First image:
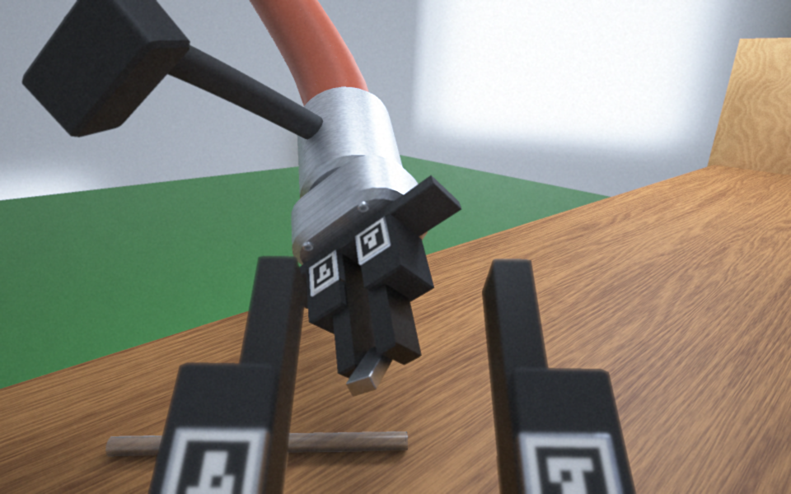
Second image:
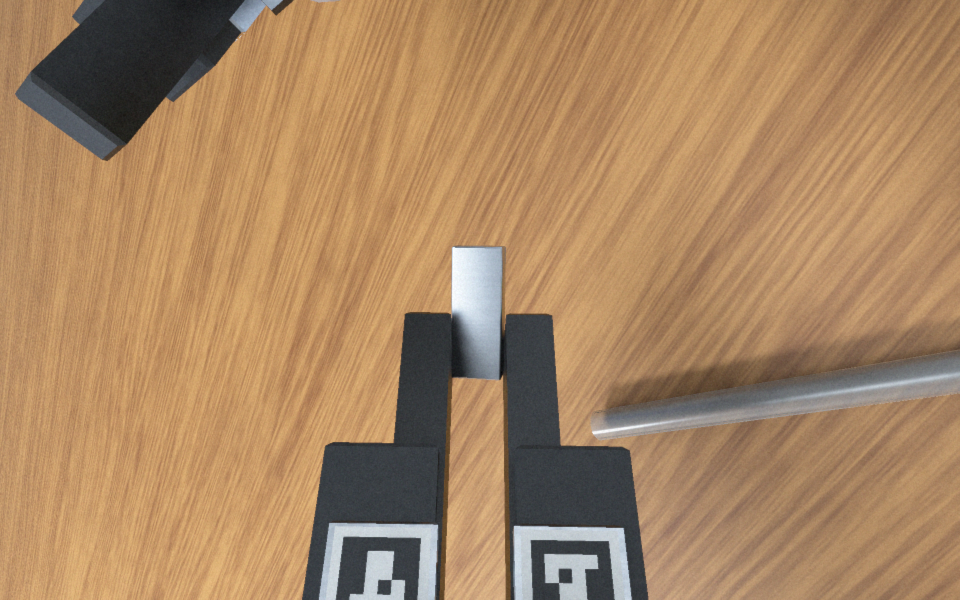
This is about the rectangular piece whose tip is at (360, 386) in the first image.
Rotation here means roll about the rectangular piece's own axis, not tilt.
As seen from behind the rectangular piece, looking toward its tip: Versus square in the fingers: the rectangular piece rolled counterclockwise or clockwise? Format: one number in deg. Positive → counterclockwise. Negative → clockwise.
+9

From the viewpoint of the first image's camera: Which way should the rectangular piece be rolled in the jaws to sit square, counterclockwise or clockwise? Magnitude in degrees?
9° counterclockwise

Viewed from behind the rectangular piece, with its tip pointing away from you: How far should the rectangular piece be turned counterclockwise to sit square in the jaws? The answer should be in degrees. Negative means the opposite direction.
-9

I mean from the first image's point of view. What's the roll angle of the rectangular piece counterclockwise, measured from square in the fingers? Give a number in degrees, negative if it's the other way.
-9
